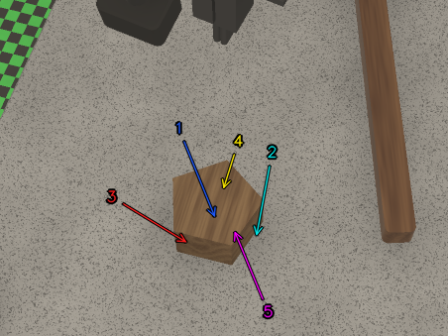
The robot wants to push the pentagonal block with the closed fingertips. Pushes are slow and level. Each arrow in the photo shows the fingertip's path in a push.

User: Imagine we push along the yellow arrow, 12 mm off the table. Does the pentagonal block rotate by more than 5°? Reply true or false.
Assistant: false
